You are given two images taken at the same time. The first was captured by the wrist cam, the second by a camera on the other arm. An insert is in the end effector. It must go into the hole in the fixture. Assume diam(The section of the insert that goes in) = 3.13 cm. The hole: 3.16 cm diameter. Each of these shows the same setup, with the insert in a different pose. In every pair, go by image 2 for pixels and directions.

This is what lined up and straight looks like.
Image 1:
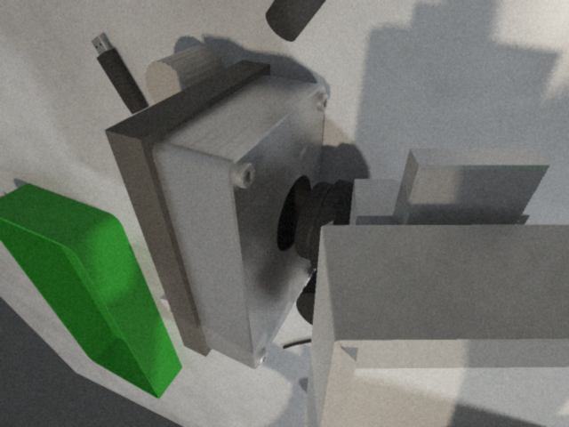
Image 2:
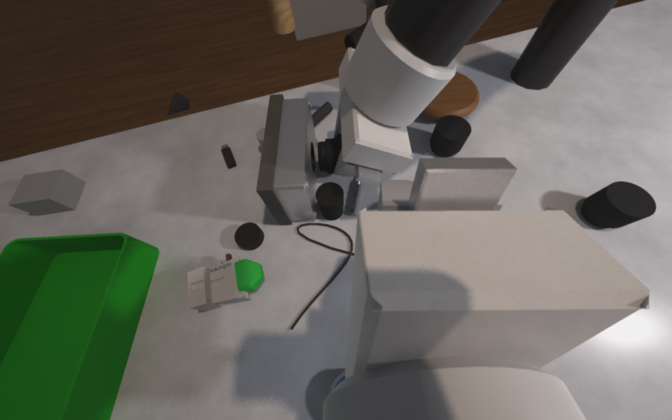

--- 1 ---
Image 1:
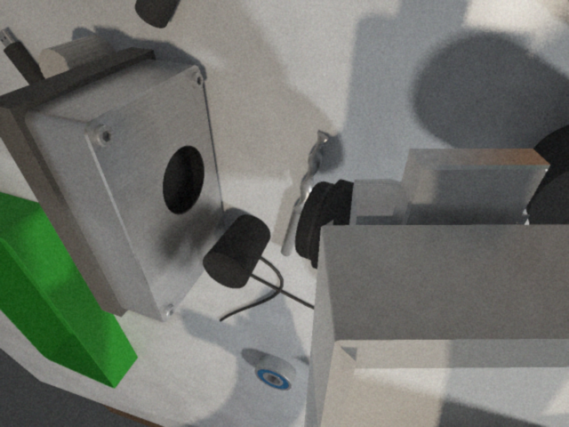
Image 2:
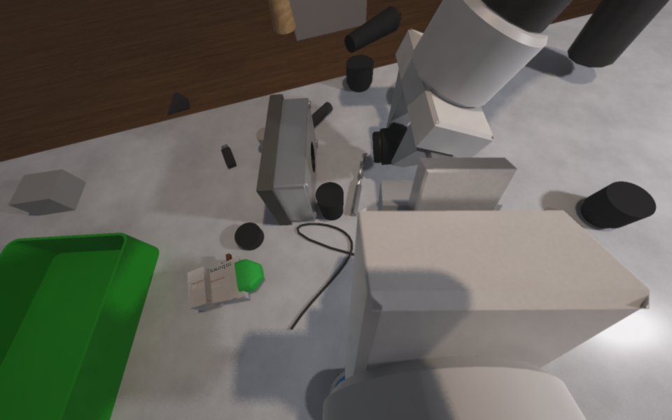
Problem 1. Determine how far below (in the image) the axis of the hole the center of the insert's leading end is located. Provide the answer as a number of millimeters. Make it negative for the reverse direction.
-6
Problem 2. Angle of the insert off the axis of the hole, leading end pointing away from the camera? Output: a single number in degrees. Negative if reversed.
4
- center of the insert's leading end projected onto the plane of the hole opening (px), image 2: [312, 151]

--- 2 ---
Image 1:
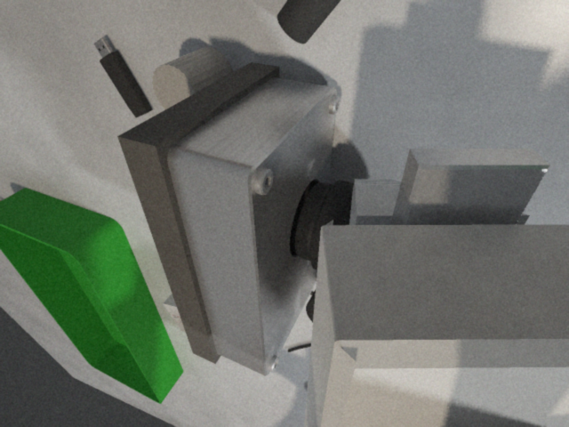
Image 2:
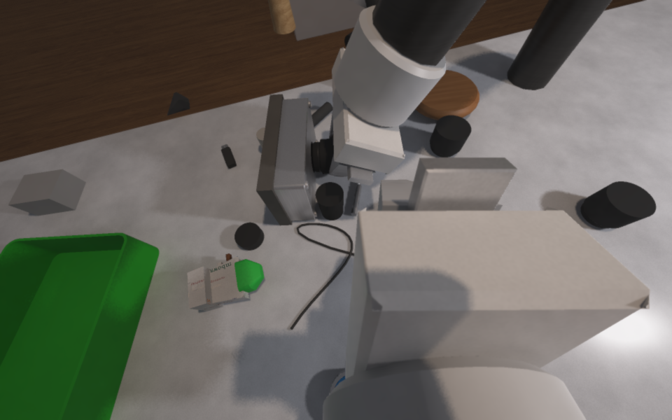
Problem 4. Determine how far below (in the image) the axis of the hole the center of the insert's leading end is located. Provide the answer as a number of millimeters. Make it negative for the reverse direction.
0
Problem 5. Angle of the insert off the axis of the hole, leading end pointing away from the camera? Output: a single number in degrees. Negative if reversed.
0
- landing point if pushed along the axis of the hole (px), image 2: [313, 157]

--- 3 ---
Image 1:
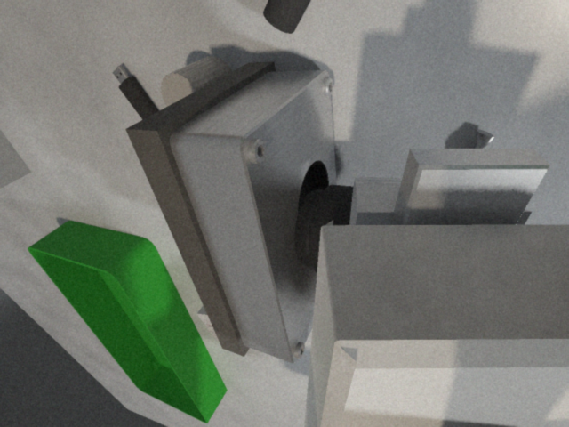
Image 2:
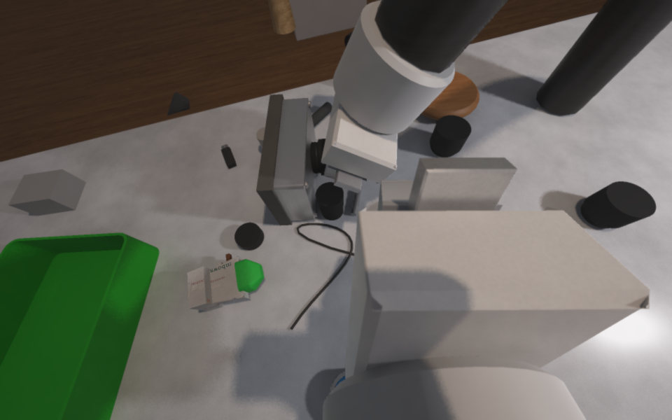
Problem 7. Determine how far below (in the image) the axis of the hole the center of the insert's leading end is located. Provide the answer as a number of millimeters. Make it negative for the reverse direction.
1
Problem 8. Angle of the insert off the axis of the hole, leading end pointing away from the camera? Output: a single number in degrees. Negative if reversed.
-2
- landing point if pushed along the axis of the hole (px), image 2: [311, 158]

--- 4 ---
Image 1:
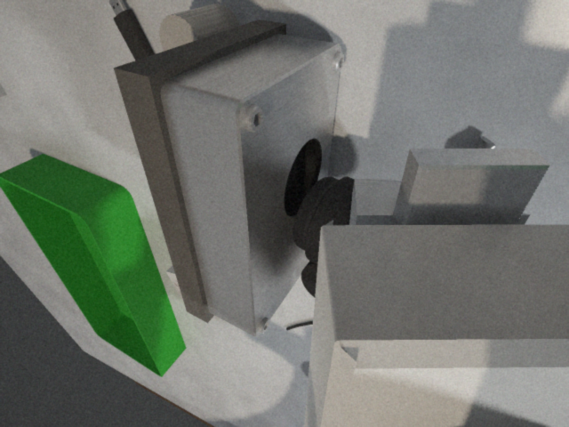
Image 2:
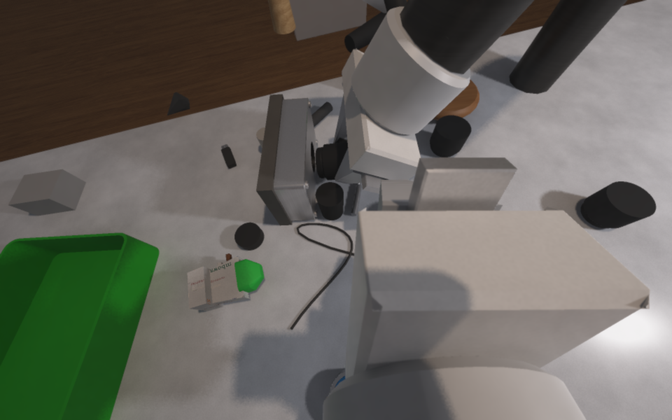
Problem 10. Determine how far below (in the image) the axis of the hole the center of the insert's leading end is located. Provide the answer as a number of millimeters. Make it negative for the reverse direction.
6
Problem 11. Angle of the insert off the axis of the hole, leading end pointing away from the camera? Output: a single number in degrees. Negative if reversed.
6
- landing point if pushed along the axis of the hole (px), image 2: [312, 163]
